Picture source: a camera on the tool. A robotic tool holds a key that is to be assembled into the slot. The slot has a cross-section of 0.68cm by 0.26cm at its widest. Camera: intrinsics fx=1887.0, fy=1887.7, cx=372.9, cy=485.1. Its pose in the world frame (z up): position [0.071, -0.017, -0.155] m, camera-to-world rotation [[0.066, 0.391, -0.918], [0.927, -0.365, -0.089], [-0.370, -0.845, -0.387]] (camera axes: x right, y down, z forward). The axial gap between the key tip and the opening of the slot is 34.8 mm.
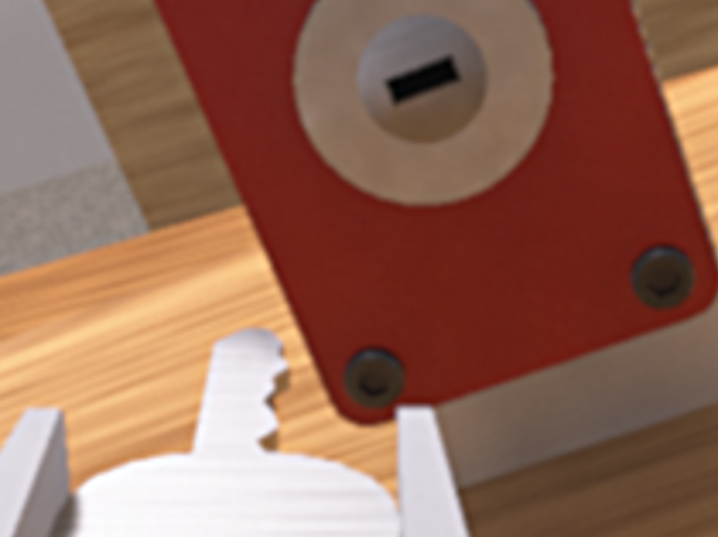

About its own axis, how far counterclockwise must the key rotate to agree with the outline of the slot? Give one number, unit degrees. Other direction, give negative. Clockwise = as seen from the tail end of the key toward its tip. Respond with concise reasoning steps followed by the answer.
Across its tip, its midline runs from [245, 340] to [268, 340]
Matched to the slot, that would run from [246, 344] to [267, 336]
So it's rolled about 22° clockwise
=> +22
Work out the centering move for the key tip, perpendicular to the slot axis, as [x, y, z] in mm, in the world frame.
[2.0, 15.8, 7.2]
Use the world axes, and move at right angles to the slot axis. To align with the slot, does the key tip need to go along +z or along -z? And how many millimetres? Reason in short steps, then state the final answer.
Move right ≈ 9.2 mm, along [0.11, 0.82, -0.56]
Move farther from the camera ≈ -14.8 mm, along [-0.07, -0.55, -0.83]
z: 9.2 × -0.56 + -14.8 × -0.83 = 7.1 mm
=> 7.1 mm +z
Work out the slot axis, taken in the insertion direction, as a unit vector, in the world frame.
[-0.99, 0.13, 0.00]
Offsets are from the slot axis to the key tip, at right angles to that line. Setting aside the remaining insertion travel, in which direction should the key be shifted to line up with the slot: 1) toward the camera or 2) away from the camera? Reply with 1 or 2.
1
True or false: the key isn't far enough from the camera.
False
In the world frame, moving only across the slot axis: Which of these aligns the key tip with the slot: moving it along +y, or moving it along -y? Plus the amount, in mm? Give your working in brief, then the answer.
Move right ≈ 9.2 mm, along [0.11, 0.82, -0.56]
Move farther from the camera ≈ -14.8 mm, along [-0.07, -0.55, -0.83]
y: 9.2 × 0.82 + -14.8 × -0.55 = 15.7 mm
=> 15.7 mm +y
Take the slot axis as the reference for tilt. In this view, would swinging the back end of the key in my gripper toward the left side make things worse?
No
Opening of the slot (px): [422, 80]
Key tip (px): [257, 340]
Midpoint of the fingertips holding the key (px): [233, 463]
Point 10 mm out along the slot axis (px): [419, 107]
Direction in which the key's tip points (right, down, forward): [0.00, -0.44, 0.90]
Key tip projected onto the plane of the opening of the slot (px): [295, 208]
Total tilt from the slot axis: 3°
